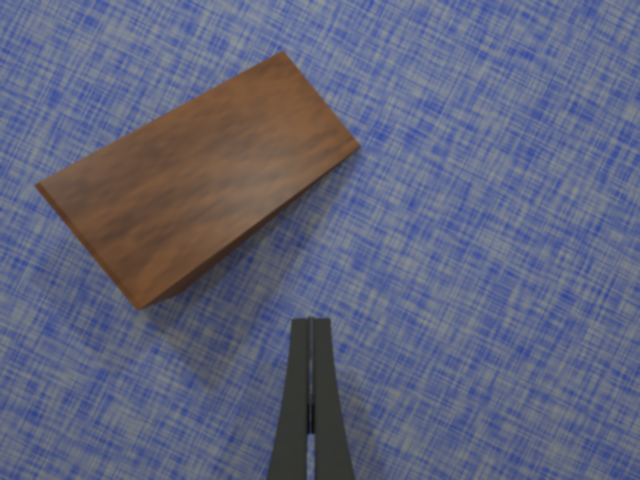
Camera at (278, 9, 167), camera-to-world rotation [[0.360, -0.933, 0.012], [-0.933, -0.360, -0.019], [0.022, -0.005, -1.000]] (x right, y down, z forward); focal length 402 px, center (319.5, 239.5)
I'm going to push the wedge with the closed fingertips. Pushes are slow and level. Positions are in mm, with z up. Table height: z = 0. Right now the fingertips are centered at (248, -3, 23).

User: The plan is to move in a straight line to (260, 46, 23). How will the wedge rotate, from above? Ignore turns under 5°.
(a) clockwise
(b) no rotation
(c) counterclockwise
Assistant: a

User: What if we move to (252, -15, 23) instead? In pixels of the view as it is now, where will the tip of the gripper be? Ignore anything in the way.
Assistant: (347, 331)
